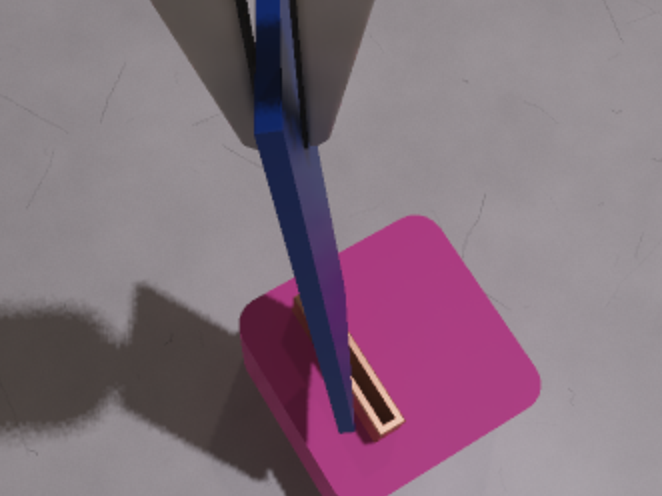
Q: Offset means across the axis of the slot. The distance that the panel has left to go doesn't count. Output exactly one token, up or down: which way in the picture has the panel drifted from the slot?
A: down
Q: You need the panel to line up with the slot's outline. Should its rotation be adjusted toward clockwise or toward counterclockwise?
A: It should be adjusted toward counterclockwise.
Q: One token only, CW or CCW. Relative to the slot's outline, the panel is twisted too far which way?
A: CW
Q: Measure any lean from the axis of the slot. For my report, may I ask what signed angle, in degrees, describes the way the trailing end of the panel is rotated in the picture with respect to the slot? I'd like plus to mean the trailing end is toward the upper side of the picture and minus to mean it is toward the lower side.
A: +16°
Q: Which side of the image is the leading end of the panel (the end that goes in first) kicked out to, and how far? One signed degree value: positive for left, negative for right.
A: -11°
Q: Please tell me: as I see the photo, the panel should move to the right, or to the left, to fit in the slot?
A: To the right
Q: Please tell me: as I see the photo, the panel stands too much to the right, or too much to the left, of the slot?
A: Too much to the left
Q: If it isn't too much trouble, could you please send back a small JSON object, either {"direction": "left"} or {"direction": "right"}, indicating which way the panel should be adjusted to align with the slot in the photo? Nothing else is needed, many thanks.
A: {"direction": "right"}
